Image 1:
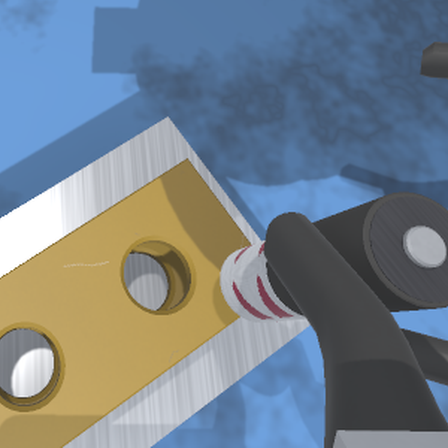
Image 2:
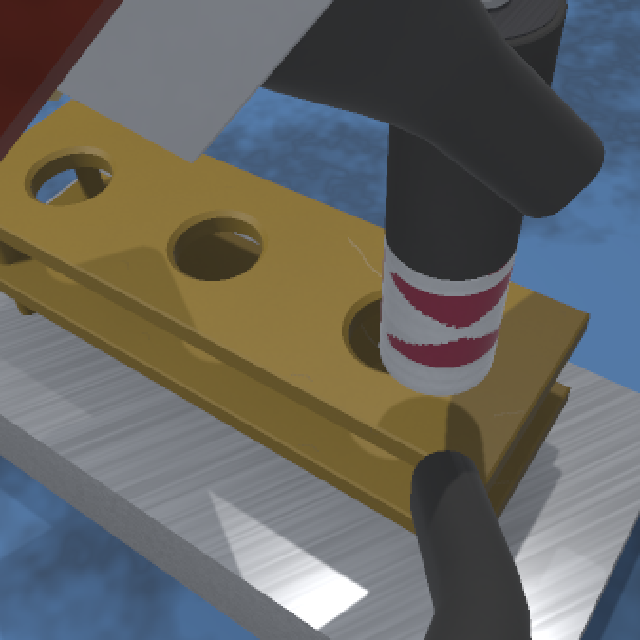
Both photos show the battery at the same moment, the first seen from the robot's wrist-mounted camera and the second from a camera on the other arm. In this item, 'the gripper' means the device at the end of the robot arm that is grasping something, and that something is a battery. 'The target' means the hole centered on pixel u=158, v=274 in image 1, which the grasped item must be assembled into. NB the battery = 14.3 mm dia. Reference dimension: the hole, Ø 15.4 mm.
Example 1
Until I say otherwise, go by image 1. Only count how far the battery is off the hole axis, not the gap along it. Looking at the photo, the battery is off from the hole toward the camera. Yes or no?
No
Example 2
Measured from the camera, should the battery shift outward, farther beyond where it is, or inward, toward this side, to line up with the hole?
Inward
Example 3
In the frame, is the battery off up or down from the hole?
down
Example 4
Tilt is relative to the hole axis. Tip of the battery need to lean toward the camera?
No
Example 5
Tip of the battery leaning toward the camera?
Yes
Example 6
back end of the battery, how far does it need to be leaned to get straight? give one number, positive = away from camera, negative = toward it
-3°
